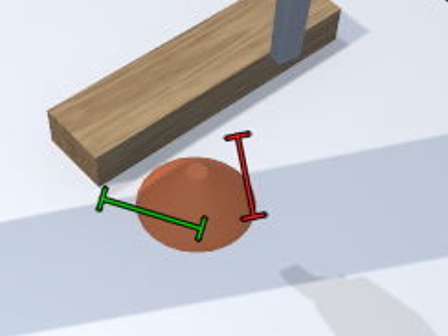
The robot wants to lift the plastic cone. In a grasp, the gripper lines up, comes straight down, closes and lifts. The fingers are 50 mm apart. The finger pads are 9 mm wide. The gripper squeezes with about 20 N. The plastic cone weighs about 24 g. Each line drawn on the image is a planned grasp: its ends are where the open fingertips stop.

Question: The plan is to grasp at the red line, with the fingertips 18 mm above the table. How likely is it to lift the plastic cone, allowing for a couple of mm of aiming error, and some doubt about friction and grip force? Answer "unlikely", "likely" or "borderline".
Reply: unlikely
